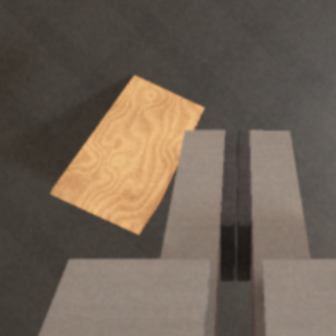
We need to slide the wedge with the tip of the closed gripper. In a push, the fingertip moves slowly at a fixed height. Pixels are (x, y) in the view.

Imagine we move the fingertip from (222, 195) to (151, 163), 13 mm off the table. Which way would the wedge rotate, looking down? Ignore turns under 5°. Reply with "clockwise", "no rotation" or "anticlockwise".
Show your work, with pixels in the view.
In the view, it goes mostly left.
The center of mass is at (133, 157).
The push's line passes through the center of mass.
Pushing left, through the center of mass, slides it with almost no turn.
Answer: no rotation
